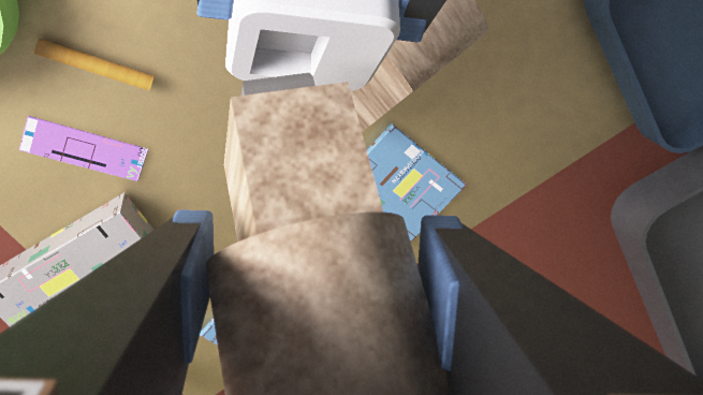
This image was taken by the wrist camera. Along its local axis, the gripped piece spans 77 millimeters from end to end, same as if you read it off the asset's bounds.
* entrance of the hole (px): (287, 56)
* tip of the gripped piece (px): (272, 96)
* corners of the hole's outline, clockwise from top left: (260, 29), (329, 37), (310, 80), (249, 73)
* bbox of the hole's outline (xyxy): [249, 29, 329, 80]
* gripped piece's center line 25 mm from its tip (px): (292, 190)
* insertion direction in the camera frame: [0.03, -0.91, 0.41]
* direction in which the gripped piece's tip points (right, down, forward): [-0.21, -0.91, 0.37]
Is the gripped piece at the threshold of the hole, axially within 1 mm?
no
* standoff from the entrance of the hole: 13 mm
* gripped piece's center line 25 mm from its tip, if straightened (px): (268, 191)
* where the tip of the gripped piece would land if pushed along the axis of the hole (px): (273, 52)
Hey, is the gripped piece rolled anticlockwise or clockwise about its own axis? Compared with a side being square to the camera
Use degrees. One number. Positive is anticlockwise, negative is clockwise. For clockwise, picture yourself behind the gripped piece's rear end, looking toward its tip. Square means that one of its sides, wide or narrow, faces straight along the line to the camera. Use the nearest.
-11
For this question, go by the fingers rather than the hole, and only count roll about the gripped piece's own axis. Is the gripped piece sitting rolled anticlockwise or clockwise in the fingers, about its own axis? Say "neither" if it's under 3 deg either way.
clockwise
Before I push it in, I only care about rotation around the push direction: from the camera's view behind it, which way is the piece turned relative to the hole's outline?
Counterclockwise
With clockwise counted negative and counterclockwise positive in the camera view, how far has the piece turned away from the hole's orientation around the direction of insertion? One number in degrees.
+2°
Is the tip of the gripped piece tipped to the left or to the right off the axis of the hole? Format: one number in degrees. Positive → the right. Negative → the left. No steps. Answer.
-13
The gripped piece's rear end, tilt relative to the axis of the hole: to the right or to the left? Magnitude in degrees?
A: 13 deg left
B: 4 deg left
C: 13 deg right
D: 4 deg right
C
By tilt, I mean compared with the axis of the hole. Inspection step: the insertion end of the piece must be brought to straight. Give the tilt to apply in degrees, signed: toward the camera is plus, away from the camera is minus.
-2°
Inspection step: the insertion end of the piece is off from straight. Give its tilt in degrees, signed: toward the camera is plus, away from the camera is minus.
2°
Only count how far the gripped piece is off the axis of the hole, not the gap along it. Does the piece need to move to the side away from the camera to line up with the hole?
Yes
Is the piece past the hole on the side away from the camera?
No
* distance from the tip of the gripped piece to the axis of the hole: 4 mm
